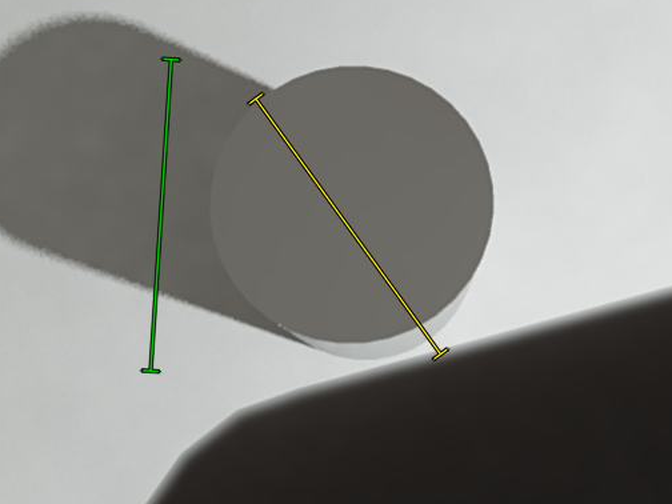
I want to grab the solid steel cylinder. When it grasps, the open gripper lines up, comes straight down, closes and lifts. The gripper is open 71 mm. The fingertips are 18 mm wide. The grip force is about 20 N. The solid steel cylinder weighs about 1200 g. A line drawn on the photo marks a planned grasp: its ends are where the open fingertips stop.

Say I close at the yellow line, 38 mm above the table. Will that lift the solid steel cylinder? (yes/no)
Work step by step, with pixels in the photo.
Open fingertips: (255, 98) and (440, 354)
Way in: clear.
The fingers overlap it by 23 mm from their tips.
Width at the pads: 56 mm
Once gripped, the pads press on it head-on.
Weight: about 1200 g
Center of mass: (360, 228), 2 mm horizontally from the middle of where it's gripped
The pads can hold that.
Answer: yes
